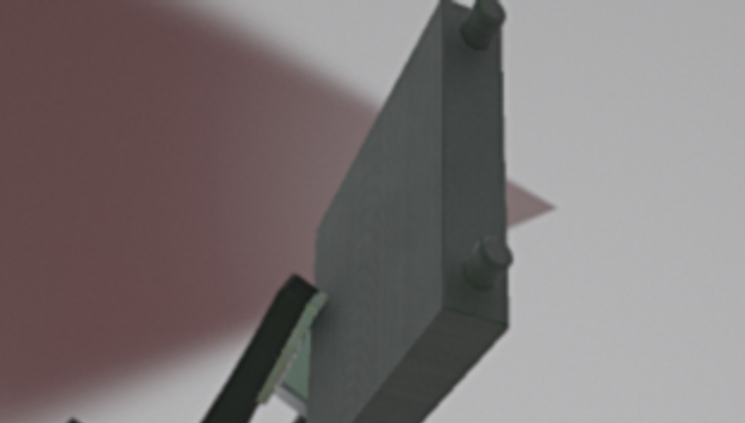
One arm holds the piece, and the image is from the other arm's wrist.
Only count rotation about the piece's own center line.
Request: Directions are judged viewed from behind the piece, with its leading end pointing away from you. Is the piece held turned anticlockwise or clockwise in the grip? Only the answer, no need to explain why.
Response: Clockwise
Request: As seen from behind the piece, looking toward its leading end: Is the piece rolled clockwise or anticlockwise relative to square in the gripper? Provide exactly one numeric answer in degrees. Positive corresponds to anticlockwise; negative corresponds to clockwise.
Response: -29
